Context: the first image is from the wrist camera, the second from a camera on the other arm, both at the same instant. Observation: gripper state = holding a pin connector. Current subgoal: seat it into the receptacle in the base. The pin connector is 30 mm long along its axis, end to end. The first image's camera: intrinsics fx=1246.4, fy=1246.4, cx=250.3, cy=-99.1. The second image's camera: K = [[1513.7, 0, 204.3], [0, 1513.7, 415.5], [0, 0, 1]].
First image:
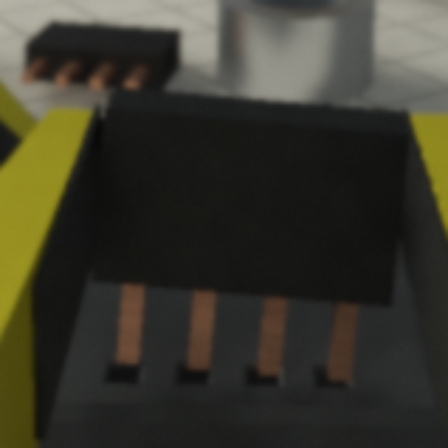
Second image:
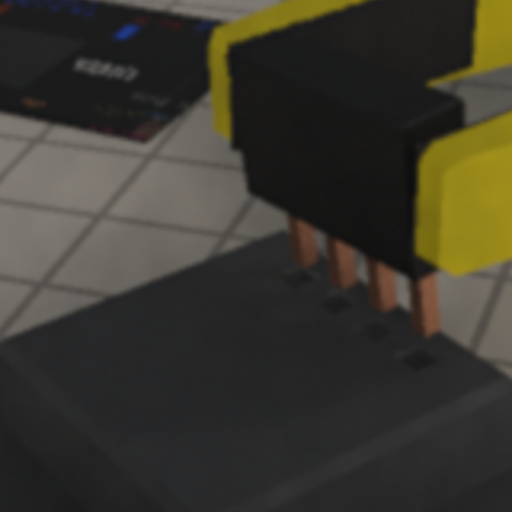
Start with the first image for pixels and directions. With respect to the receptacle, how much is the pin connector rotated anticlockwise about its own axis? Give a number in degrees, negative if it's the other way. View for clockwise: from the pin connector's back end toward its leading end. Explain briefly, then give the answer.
Across its leading end, its midline runs from (118, 356) to (349, 376)
Matched to the receptacle, that would run from (118, 356) to (349, 376)
So it's rolled about 0°
Answer: 0
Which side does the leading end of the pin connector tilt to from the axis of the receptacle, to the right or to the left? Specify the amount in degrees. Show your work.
Leading end at (233, 366)
30 mm back along its center line: (257, 109)
If it were straight, that would be at (237, 117)
The difference has a component of 20.3 px to the right
At about 9.1 px/mm, that's 20.3 / 9.1 = 2.2 mm
Its back end leans asin(2.2 / 30) = 4° that way, so its leading end points to the left
Answer: 4° left
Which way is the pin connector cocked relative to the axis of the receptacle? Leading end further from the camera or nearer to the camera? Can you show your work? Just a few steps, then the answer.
Leading end at (233, 366)
30 mm back along its center line: (257, 109)
If it were straight, that would be at (237, 117)
The difference has a component of 9.9 px further from the camera
At about 3.36 px/mm, that's 9.9 / 3.36 = 2.9 mm
Its back end leans asin(2.9 / 30) = 6° that way, so its leading end points nearer to the camera
Answer: Nearer
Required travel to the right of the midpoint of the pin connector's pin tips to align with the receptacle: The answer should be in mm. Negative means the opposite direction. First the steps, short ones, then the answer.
Leading end at (233, 366), receptacle at (228, 374)
Gap along the axis ≈ 2.1 mm
Pushed straight in, it lands at (233, 383)
Its miss has a component of 5.2 px to the right
Scale that way ≈ 8.73 px/mm
Offset = 5.2 / 8.73 = 0.6 mm
Answer: -0.6
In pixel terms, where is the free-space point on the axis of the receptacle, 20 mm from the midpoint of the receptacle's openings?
(230, 213)
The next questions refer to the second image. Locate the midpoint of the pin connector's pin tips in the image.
(363, 293)
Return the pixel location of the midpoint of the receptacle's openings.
(355, 314)
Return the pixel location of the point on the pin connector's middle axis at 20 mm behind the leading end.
(346, 152)
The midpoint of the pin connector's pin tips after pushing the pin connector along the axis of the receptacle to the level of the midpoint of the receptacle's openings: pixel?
(363, 307)
